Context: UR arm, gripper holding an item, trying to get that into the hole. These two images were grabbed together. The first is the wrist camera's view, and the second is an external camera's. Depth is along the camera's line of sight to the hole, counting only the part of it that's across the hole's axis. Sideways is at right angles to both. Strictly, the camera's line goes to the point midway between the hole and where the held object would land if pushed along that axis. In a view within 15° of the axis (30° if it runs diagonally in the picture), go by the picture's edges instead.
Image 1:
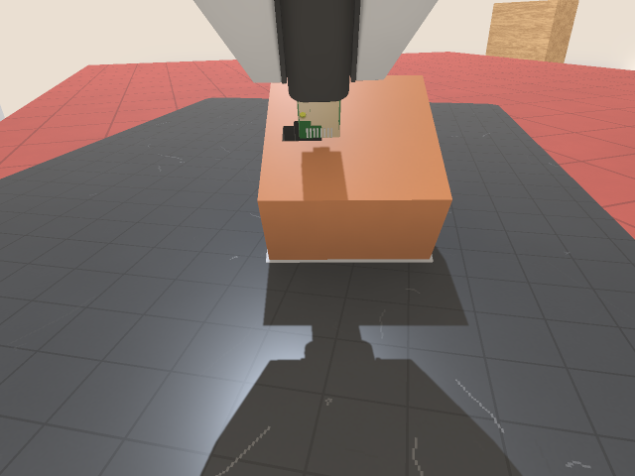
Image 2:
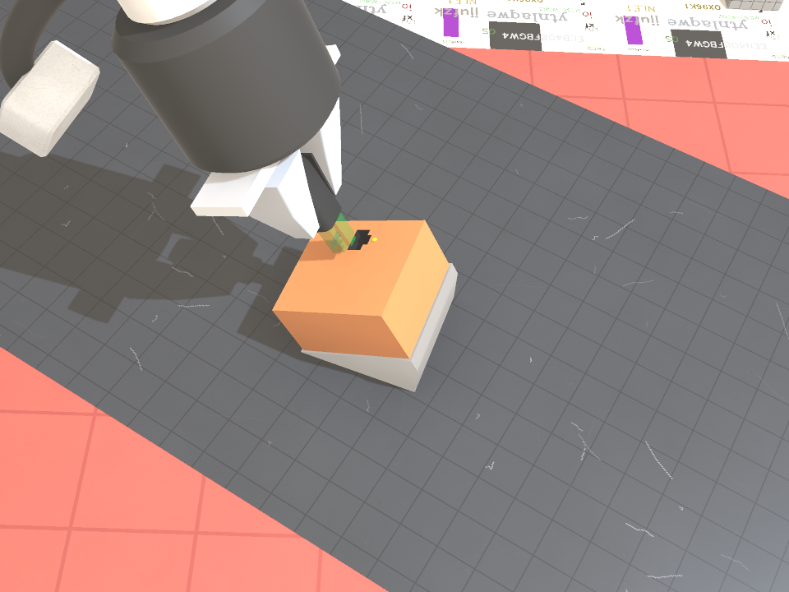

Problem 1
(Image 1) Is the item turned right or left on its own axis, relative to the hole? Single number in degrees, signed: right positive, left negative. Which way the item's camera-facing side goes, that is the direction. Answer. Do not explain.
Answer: 1
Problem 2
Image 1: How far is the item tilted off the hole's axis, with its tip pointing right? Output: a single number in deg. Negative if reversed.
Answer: 0
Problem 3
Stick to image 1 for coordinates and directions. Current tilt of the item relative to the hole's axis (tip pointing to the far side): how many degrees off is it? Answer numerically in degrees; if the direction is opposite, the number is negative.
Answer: 4
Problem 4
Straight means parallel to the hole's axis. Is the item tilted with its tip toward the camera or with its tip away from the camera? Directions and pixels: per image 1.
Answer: It's tilted 4° with its tip away from the camera.
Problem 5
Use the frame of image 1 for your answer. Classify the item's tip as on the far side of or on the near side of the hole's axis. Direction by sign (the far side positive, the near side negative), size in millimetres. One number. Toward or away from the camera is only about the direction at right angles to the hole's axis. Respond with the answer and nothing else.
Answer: -3.6
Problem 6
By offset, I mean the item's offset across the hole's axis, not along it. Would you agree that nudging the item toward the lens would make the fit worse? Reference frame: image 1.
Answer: Yes
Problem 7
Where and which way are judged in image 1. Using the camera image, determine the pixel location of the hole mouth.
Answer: [302, 133]
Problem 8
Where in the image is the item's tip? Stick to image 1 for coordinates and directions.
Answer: [319, 130]
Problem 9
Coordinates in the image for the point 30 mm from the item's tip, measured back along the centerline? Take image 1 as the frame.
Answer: [317, 34]
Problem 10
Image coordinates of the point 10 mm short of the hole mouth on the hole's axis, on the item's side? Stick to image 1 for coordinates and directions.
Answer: [300, 106]
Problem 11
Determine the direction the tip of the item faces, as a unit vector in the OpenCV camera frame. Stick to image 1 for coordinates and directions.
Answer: [0.01, 0.52, 0.85]
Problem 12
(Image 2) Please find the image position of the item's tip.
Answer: [344, 242]
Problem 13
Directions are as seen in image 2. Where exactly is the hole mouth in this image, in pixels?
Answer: [358, 239]
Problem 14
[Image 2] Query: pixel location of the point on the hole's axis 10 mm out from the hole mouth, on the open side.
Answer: [349, 224]
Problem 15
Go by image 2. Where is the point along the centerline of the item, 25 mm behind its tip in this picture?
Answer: [315, 203]
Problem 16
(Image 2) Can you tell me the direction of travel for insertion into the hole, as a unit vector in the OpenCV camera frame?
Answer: [0.39, 0.63, 0.67]
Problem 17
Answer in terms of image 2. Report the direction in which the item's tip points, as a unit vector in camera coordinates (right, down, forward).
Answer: [0.45, 0.63, 0.64]
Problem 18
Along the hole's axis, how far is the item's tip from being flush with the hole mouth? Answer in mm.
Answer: 3.9 mm
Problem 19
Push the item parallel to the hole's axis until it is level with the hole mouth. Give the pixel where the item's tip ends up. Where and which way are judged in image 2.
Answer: [347, 248]
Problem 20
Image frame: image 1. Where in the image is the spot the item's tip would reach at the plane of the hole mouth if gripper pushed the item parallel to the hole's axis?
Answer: [319, 140]
